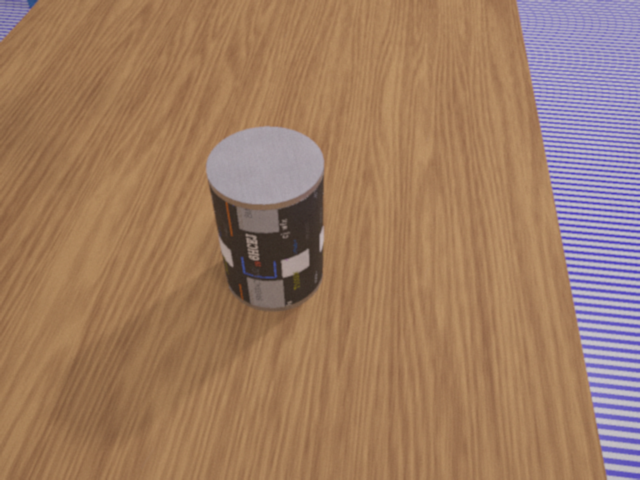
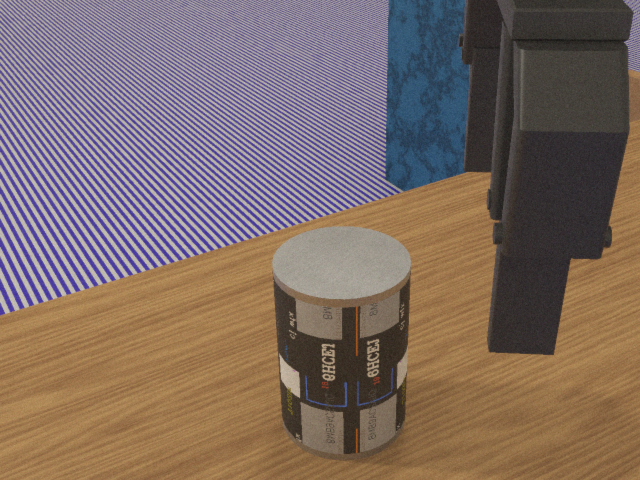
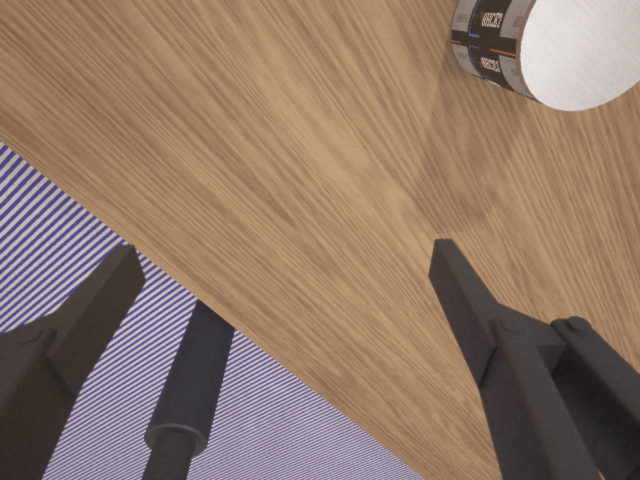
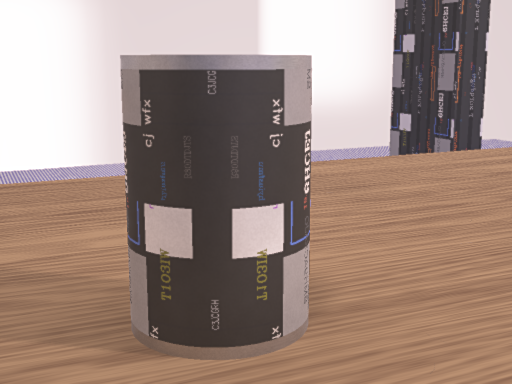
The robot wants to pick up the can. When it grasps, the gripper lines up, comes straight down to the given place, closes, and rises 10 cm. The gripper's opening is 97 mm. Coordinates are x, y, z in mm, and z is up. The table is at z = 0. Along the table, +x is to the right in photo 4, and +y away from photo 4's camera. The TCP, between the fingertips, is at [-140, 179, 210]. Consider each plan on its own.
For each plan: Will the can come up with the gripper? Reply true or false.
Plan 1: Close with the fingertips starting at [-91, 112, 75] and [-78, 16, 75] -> false
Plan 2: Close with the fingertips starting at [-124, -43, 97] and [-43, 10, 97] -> false
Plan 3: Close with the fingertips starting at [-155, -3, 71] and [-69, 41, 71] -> true
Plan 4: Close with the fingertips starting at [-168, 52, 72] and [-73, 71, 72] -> false
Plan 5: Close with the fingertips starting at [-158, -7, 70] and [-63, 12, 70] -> true
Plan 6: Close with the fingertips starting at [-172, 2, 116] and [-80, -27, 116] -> false
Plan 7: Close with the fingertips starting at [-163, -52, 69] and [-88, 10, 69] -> false
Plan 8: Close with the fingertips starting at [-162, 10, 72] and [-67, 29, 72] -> true
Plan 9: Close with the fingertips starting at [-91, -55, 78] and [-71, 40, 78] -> false
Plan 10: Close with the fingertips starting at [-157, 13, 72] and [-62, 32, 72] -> true
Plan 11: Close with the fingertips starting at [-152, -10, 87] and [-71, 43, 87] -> true
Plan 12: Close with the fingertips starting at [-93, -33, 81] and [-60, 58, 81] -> false
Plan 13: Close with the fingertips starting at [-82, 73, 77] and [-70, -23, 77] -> false
